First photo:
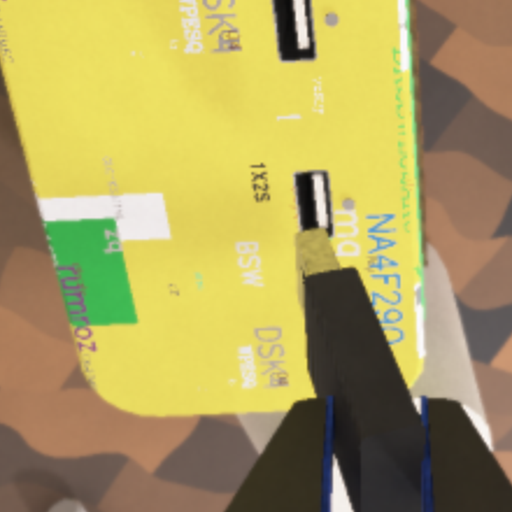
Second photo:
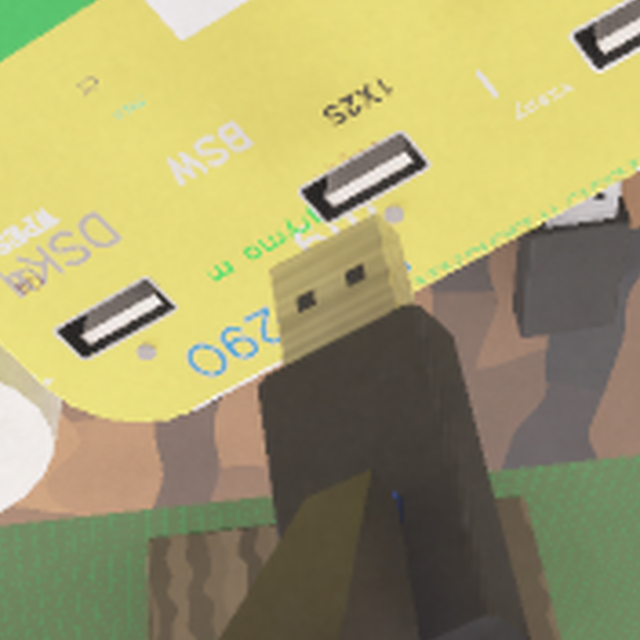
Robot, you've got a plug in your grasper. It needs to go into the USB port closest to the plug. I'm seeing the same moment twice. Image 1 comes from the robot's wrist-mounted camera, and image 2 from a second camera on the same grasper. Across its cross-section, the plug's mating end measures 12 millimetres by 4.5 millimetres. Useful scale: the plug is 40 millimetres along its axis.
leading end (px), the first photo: (310, 262)
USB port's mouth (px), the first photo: (314, 205)
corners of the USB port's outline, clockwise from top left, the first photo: (294, 172), (326, 171), (333, 236), (302, 237)
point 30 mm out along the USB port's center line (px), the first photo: (301, 355)
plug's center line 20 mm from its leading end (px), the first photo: (346, 359)
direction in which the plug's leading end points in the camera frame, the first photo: [-0.28, -0.41, 0.87]
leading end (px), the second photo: (333, 250)
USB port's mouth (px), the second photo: (363, 178)
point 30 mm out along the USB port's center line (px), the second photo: (357, 396)
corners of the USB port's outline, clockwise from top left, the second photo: (298, 190), (401, 132), (429, 165), (327, 222)
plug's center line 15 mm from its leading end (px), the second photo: (360, 386)
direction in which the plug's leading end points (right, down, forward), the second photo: [-0.19, -0.64, 0.74]
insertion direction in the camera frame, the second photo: [0.00, -0.47, 0.88]
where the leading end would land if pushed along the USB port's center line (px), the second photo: (337, 190)
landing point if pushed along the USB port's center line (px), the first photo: (314, 221)

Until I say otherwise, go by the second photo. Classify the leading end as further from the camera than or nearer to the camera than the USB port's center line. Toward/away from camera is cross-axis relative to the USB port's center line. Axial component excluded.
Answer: further

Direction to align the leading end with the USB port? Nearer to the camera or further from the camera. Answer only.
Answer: nearer

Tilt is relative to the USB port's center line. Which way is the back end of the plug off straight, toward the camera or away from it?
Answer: Away from the camera, by 12°.

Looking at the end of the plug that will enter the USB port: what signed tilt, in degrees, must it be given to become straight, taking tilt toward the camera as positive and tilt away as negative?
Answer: -12°

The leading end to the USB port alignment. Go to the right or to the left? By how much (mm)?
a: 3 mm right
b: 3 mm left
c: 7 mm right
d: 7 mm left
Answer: a

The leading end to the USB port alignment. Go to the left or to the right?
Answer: right

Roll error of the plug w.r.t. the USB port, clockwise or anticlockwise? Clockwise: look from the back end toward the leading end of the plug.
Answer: clockwise

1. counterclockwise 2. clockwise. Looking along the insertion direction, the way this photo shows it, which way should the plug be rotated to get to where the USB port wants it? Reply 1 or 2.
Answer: 1
